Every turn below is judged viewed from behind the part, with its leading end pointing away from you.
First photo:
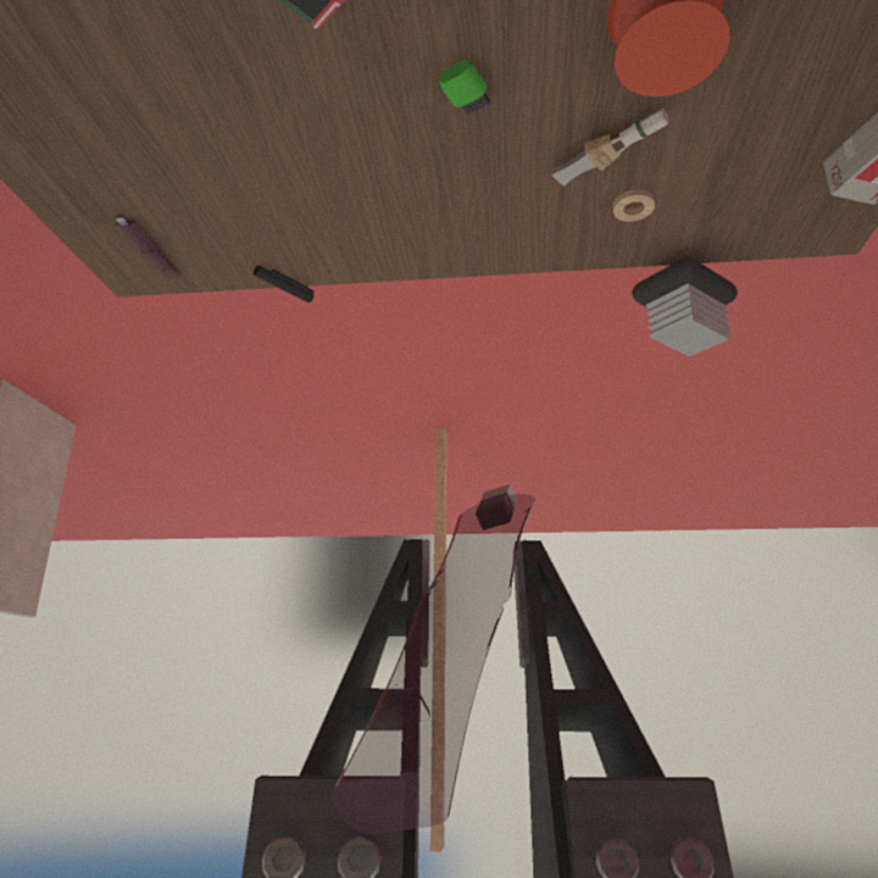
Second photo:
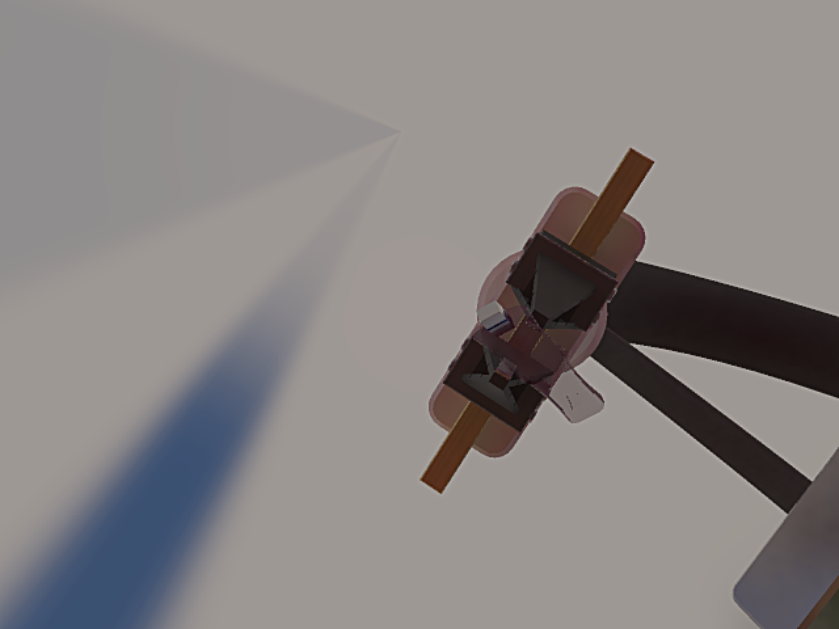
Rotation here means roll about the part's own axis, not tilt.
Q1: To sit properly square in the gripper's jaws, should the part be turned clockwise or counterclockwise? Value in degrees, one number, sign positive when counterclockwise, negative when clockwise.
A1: -26
